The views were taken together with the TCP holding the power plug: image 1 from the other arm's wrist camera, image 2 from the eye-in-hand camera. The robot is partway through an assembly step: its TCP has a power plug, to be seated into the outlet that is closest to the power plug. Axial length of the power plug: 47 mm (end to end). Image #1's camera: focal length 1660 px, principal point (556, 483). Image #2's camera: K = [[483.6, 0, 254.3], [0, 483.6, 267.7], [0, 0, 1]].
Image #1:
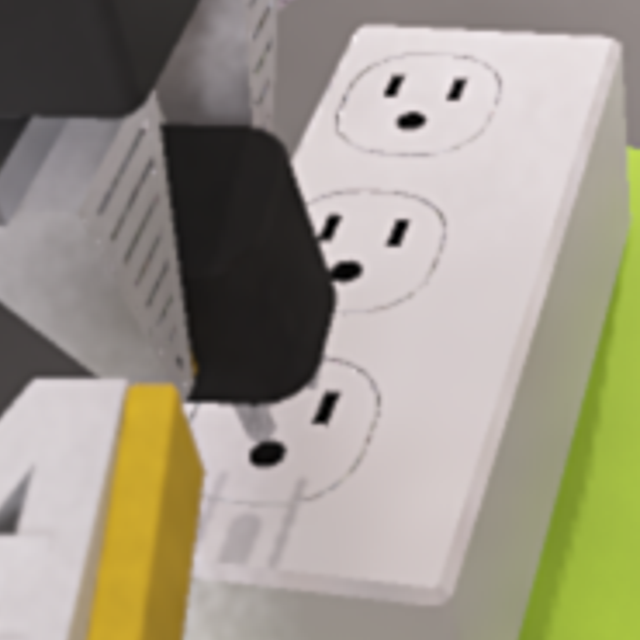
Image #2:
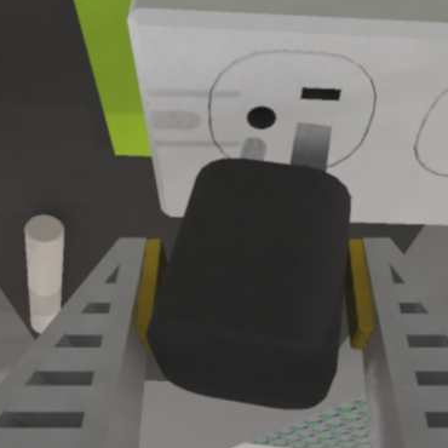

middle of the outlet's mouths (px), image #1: (279, 427)
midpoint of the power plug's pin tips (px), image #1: (270, 399)
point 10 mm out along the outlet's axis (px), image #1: (266, 381)
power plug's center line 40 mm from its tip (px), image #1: (193, 227)
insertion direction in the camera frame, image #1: [0.08, 0.67, 0.74]
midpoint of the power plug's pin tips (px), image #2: (284, 148)
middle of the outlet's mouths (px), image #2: (290, 119)
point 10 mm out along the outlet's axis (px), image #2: (292, 155)
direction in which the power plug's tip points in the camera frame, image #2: [0.17, -0.83, 0.53]
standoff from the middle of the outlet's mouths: 8 mm
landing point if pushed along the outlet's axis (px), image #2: (283, 121)
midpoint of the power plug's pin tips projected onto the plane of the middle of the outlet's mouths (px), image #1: (280, 433)
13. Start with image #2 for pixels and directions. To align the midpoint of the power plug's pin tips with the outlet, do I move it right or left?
right
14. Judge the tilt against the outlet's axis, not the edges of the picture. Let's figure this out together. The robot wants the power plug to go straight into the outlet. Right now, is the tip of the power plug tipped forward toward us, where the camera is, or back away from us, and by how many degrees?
Back away from us, 2 degrees.
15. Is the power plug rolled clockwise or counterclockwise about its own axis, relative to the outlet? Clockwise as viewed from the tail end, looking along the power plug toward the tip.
counterclockwise
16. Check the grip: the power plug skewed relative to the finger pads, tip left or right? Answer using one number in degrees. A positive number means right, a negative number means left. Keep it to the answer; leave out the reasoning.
10
